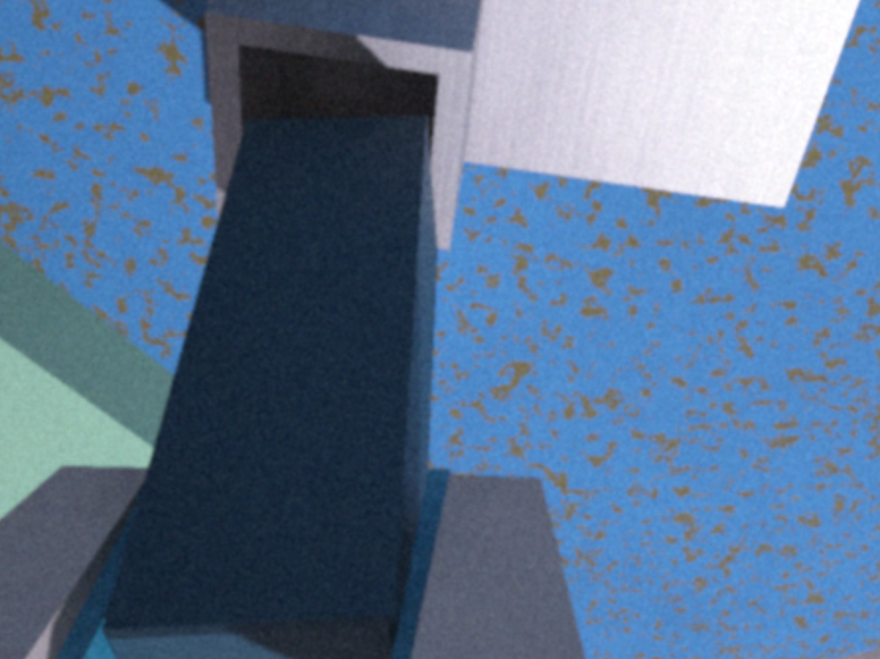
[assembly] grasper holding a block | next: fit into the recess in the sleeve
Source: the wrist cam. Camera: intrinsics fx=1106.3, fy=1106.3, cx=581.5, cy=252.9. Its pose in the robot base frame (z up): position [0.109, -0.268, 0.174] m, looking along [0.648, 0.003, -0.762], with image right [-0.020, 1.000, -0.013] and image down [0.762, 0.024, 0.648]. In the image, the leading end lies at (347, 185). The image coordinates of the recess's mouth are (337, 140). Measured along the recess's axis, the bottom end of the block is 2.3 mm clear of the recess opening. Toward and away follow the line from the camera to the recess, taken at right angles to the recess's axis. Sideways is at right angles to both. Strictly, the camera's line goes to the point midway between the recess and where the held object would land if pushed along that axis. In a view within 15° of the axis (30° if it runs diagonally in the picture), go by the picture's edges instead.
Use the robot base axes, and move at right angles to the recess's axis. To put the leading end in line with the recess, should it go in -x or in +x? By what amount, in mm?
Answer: 5 mm -x

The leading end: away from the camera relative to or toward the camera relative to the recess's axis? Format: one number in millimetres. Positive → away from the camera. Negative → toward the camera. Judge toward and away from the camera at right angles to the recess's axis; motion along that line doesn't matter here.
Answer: 4

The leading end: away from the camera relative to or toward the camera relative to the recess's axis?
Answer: away

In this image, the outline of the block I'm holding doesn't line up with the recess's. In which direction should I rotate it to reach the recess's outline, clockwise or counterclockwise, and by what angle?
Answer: Clockwise, 8°.

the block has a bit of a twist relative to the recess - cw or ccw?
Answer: ccw

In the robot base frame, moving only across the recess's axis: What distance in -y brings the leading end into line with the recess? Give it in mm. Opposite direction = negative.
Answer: 1

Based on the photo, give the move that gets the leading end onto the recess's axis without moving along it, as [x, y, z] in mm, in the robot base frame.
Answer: [-4.6, -1.1, 0.0]

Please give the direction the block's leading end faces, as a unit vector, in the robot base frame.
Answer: [-0.01, -0.08, -1.00]

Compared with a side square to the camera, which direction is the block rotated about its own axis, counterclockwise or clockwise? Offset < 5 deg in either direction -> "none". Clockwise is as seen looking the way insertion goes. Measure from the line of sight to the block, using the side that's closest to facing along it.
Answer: counterclockwise

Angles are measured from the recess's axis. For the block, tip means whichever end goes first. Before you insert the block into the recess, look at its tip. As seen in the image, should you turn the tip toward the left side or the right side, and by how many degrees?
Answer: The right side, 5 degrees

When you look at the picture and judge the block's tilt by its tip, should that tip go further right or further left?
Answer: The tip should go further right.
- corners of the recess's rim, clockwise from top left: (237, 44), (439, 74), (424, 226), (244, 201)
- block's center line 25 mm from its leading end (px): (324, 341)
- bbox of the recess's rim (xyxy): [237, 44, 439, 226]
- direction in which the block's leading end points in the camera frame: [-0.07, -0.65, 0.75]
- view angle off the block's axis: 38 deg
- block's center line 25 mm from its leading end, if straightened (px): (302, 340)
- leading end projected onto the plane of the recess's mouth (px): (351, 173)
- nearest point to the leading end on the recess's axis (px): (333, 152)
